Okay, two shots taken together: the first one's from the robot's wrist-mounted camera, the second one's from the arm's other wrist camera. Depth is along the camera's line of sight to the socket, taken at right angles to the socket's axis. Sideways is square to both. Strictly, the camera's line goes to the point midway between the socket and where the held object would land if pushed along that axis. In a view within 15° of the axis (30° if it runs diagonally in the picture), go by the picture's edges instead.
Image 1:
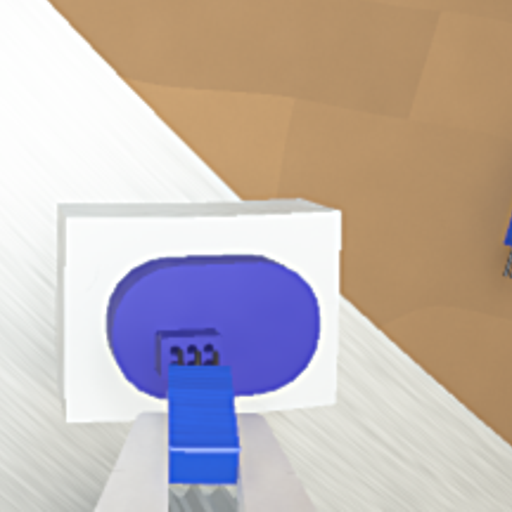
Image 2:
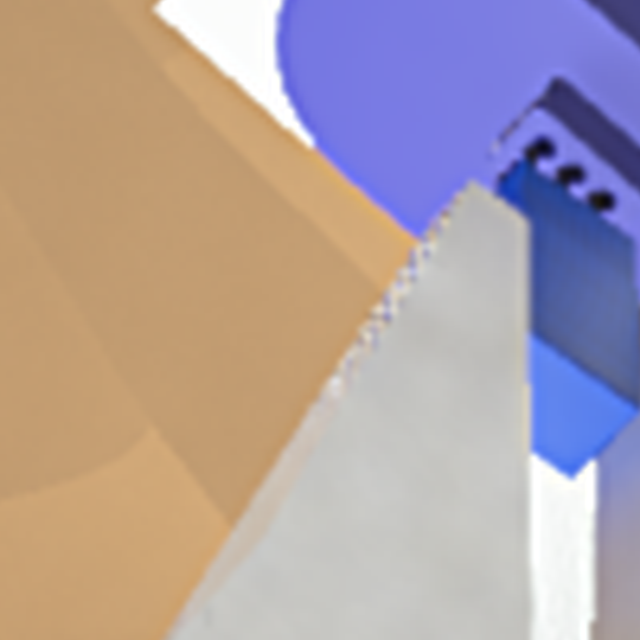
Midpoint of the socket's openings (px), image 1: (191, 357)
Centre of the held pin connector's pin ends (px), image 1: (197, 359)
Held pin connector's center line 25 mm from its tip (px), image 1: (202, 457)
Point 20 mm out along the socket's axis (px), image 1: (225, 399)
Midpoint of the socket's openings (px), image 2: (561, 186)
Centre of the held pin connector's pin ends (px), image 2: (549, 188)
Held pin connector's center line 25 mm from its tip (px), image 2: (545, 382)
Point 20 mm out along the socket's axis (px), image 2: (453, 351)
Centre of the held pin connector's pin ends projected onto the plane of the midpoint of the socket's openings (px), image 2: (554, 180)
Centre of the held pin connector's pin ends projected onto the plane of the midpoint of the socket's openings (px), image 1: (195, 357)
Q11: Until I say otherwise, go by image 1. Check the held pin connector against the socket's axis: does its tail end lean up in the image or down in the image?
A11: Down
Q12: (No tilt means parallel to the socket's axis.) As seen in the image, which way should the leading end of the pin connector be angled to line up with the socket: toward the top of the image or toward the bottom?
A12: bottom
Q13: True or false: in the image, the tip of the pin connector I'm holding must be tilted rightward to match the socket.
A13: False
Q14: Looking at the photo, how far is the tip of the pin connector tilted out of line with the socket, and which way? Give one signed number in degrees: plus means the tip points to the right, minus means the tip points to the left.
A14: 11°
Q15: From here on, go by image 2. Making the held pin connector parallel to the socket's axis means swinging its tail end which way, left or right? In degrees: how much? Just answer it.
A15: Left, 13°
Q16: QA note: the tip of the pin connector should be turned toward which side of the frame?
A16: Right
